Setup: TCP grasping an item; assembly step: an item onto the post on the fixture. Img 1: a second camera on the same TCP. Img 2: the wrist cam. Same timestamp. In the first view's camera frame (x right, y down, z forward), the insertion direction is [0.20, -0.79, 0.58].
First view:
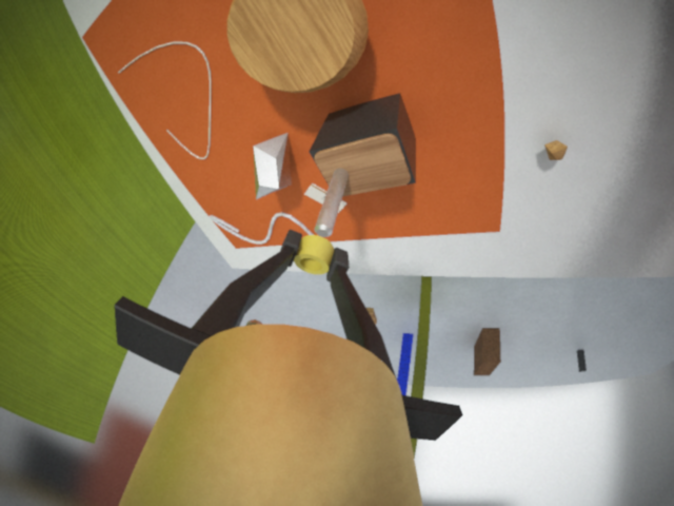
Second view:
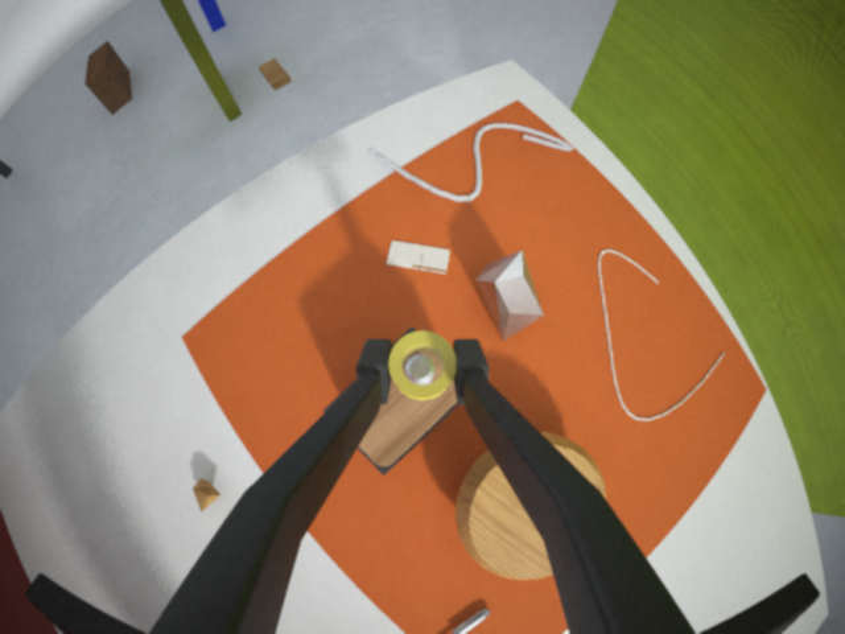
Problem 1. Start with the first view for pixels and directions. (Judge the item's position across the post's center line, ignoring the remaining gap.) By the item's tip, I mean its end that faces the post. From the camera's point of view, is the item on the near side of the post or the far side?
The near side.
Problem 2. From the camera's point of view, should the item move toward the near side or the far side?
Toward the far side.
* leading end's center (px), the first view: (317, 245)
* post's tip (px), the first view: (322, 233)
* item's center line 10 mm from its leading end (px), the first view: (313, 258)
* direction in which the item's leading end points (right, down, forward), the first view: [0.23, -0.80, 0.56]
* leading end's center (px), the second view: (422, 369)
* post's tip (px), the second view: (420, 368)
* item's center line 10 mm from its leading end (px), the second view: (422, 365)
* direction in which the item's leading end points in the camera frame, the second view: [-0.01, 0.27, 0.96]
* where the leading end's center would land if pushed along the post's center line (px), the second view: (422, 372)
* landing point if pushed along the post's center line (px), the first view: (321, 231)
